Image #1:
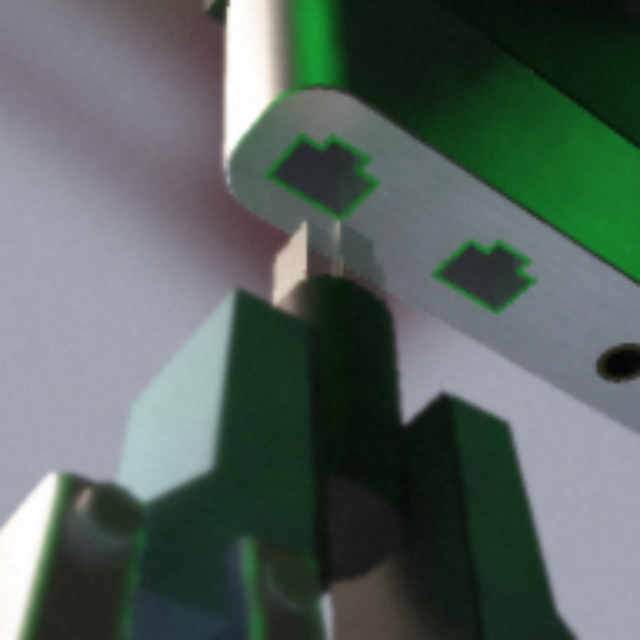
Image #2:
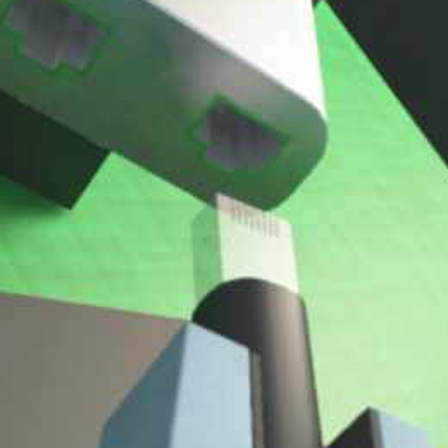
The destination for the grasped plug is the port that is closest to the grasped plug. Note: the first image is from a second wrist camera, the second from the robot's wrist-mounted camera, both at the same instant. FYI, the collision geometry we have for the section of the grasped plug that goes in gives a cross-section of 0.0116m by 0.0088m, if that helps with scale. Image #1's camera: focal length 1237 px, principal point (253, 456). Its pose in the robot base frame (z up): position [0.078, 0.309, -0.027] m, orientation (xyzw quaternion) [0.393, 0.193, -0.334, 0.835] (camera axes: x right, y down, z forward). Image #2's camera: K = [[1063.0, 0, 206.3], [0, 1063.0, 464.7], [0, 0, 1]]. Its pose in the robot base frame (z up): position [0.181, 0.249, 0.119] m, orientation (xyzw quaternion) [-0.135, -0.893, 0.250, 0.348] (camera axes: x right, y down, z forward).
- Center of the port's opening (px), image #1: (322, 178)
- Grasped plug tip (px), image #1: (329, 262)
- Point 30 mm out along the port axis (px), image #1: (331, 334)
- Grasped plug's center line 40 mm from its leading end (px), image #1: (330, 463)
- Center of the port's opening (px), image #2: (238, 137)
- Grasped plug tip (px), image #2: (240, 221)
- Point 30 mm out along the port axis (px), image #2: (243, 270)
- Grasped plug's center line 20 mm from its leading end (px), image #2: (251, 342)
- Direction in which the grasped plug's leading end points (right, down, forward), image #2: [-0.05, -0.87, 0.49]
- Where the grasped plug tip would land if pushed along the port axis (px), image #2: (237, 144)
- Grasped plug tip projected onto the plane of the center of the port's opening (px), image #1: (324, 171)

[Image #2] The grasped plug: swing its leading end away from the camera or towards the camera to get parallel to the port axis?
Away

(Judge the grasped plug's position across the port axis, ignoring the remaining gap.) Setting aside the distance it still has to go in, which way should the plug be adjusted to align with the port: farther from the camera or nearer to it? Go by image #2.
Nearer

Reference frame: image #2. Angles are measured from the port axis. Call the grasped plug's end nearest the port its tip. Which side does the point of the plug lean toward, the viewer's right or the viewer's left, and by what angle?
The viewer's left, 2.5°
